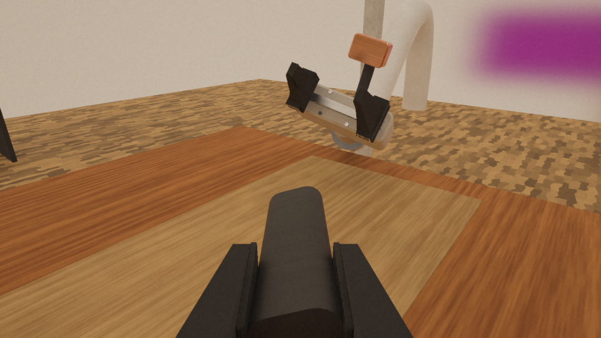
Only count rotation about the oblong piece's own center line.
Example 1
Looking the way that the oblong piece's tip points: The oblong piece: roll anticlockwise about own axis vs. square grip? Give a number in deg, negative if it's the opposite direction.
15

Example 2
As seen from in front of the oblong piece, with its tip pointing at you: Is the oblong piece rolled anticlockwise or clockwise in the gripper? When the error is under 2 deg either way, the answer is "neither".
clockwise

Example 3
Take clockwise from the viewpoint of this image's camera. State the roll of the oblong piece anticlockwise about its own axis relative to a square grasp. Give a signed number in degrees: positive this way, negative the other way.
15
